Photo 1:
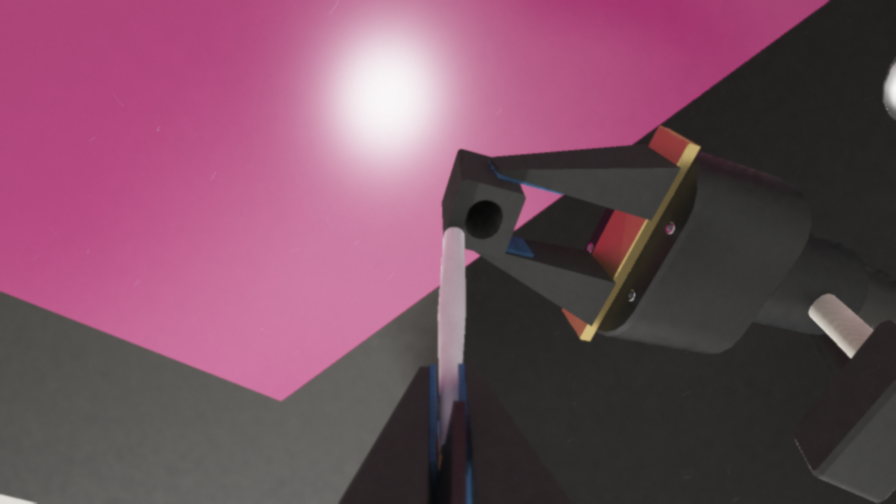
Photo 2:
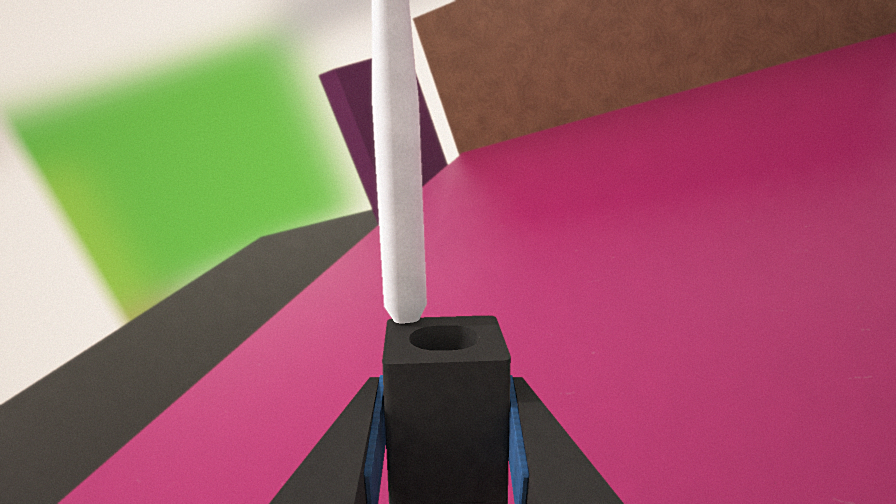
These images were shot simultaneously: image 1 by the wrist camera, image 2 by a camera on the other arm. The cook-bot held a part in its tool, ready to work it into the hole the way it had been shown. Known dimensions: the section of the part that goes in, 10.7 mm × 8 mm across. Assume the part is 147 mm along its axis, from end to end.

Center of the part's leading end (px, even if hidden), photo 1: (453, 235)
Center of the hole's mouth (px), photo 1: (483, 220)
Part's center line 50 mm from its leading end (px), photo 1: (452, 306)
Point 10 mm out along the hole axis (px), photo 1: (486, 231)
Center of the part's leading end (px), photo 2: (406, 319)
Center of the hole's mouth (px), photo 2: (444, 337)
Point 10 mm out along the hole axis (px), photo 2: (443, 297)
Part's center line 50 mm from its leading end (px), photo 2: (396, 117)
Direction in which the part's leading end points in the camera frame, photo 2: [0.03, 0.98, 0.22]
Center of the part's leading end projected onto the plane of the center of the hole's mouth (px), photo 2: (406, 322)
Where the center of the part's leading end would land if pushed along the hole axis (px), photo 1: (453, 234)
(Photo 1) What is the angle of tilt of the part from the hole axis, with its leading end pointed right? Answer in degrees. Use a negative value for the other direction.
2.7
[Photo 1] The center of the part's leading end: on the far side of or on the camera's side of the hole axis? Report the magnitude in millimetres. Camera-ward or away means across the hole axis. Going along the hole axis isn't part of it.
Far side, 4 mm
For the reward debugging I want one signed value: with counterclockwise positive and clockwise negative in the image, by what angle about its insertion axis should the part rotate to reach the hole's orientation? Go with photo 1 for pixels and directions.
-8.0°
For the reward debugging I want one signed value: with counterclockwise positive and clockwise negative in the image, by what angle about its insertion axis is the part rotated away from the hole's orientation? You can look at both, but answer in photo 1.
8.0°
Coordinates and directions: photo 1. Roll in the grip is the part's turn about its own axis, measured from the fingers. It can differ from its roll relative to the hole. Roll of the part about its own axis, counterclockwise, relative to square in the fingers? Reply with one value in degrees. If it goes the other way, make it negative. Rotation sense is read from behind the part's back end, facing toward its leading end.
-10.1
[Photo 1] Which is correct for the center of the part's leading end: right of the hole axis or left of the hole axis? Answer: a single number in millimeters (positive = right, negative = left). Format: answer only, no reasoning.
-12
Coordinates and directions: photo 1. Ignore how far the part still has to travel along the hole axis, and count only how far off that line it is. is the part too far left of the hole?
yes
